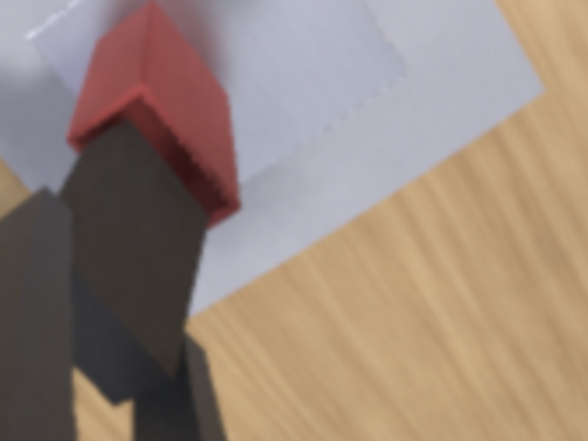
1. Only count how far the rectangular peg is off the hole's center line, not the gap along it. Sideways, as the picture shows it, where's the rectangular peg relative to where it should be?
Too far left
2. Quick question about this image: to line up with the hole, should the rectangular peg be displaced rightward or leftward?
It should be displaced rightward.
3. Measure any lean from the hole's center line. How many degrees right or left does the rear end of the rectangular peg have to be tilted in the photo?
7° right.
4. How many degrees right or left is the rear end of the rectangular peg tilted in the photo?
7° left.
